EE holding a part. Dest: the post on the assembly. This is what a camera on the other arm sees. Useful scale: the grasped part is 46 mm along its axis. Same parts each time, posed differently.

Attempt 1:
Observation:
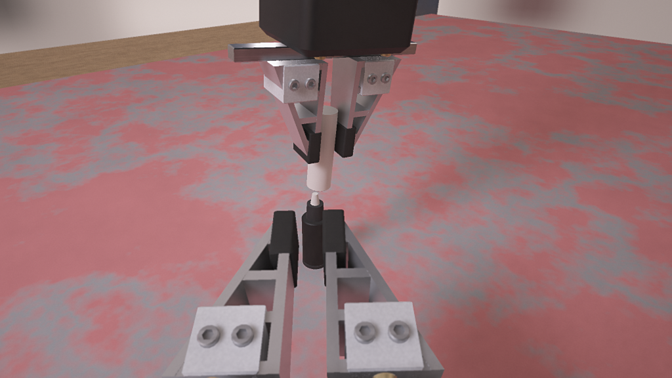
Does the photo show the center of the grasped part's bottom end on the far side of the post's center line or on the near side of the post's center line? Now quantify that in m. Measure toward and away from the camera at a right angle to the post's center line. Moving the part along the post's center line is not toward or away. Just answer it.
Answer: Near side, 0.004 m
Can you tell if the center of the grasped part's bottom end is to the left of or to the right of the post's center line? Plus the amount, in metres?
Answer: Right, 0.002 m
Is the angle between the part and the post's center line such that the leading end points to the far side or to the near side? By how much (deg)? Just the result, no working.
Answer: 0 degrees
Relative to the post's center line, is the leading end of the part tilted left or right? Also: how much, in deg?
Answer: Left, 4 degrees
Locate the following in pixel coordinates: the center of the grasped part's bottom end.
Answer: (318, 185)

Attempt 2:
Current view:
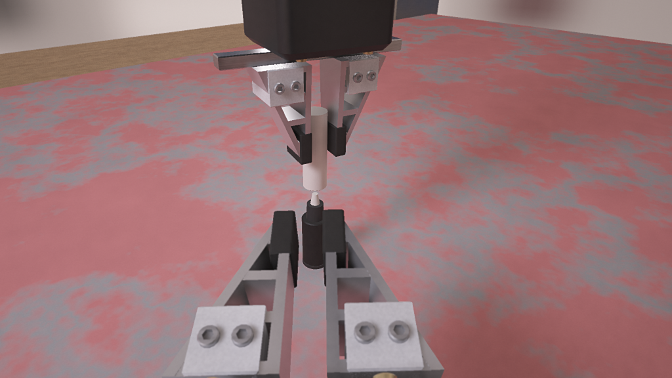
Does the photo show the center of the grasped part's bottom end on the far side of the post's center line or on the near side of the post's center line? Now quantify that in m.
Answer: 0.000 m
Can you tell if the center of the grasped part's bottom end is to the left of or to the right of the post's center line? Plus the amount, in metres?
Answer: 0.000 m
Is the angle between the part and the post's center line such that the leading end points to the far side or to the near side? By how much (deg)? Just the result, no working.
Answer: 0 degrees
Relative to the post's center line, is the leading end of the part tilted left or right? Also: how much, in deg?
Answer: 0 degrees
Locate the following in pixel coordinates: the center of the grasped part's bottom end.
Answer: (315, 185)

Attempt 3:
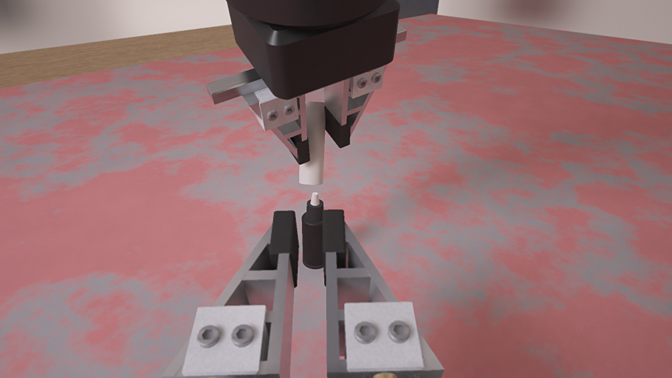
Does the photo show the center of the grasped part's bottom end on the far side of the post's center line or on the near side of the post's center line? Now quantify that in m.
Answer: Near side, 0.004 m
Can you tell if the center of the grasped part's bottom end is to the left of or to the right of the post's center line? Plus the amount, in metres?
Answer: Left, 0.002 m
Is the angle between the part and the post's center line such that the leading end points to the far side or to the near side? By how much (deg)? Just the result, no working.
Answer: Near side, 22 degrees
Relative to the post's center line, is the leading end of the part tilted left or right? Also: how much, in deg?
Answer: Left, 2 degrees
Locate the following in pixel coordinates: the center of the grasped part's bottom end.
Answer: (311, 183)

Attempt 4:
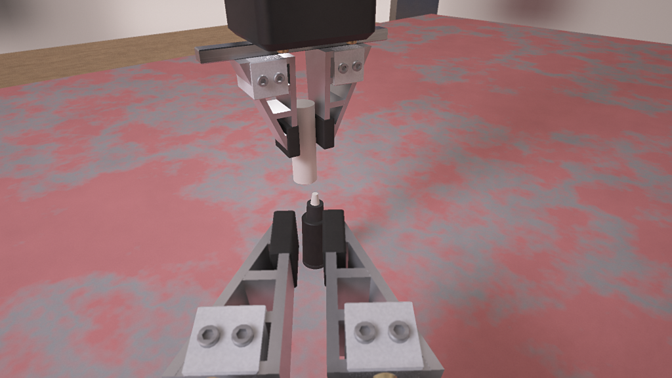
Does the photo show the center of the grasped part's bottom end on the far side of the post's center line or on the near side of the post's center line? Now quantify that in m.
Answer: Far side, 0.001 m
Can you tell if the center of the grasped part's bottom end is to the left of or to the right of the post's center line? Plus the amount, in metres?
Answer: Left, 0.006 m
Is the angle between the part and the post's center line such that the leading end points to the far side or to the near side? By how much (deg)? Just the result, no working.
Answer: 0 degrees
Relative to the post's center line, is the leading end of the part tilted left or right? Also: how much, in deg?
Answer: Right, 2 degrees
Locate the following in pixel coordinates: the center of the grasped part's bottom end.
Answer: (305, 178)

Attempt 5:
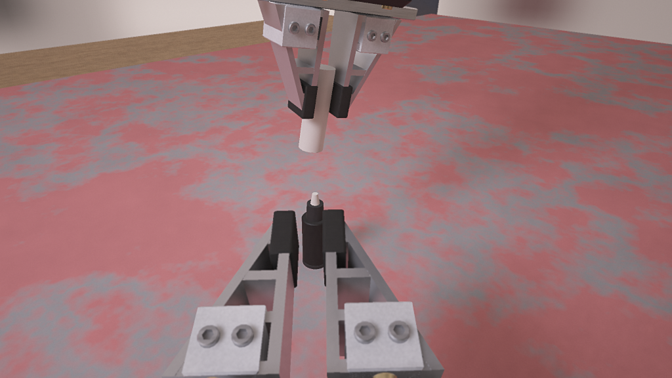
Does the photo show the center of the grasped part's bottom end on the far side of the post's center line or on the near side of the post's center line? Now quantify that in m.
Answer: Far side, 0.004 m
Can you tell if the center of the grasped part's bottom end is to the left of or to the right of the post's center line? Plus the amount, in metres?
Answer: Left, 0.002 m
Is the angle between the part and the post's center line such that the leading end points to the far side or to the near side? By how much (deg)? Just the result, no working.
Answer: Near side, 3 degrees
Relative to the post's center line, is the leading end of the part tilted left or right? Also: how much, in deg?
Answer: Left, 8 degrees
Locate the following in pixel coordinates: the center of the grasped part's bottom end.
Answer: (310, 148)

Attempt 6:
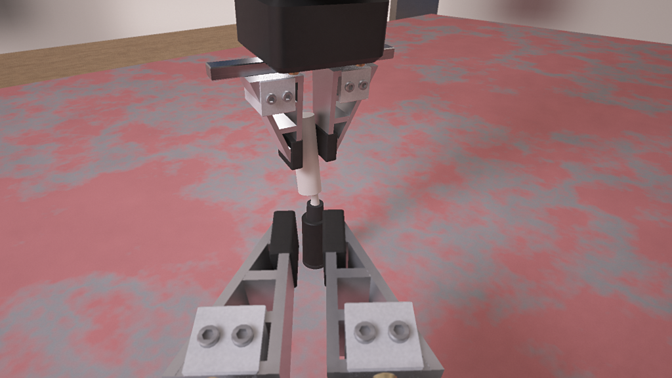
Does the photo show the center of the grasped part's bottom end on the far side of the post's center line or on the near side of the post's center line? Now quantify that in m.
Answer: 0.000 m
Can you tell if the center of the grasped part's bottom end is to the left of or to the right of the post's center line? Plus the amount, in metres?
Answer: Left, 0.003 m
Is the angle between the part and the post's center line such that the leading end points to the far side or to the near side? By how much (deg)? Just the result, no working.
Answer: Near side, 7 degrees
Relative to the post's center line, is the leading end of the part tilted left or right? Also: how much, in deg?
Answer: Right, 5 degrees
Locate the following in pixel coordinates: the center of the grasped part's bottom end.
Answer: (310, 191)
